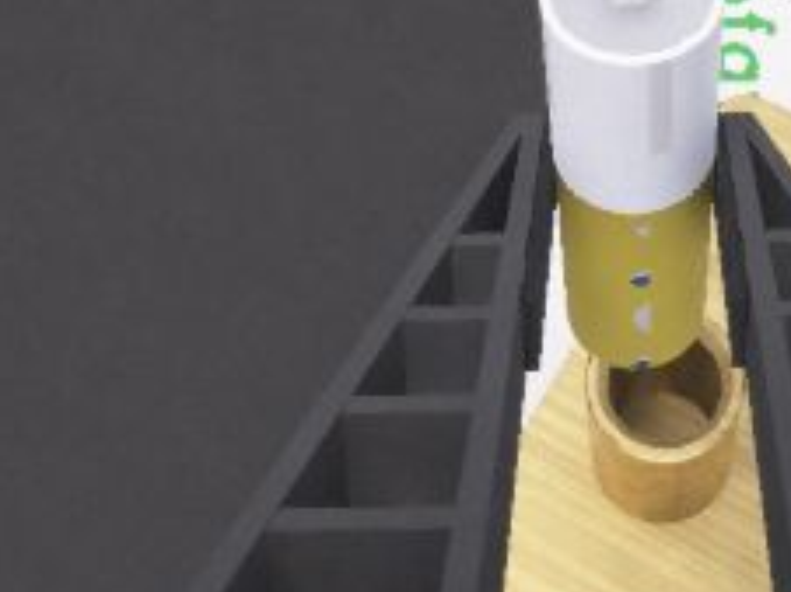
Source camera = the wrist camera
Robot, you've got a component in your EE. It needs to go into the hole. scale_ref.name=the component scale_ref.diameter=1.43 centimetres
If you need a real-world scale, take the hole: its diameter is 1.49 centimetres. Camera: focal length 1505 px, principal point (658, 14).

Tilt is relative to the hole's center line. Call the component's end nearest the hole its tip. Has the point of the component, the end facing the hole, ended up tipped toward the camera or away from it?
Toward the camera
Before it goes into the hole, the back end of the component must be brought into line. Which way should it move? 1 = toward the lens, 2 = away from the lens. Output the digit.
1
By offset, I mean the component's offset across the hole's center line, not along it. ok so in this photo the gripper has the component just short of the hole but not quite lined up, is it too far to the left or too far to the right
too far to the left
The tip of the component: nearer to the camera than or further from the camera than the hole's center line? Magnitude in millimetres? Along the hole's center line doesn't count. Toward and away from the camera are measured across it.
6.0 mm nearer
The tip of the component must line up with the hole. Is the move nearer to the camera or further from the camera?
Further
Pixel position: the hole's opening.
(664, 380)
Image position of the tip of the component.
(636, 306)
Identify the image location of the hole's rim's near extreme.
(664, 438)
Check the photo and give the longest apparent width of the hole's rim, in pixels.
116
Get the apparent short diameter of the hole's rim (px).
112
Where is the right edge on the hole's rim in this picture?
(722, 381)
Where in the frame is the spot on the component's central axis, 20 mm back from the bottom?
(634, 200)
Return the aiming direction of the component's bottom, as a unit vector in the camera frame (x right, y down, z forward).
[-0.01, 0.64, 0.77]
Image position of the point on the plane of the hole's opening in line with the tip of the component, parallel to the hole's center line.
(637, 426)
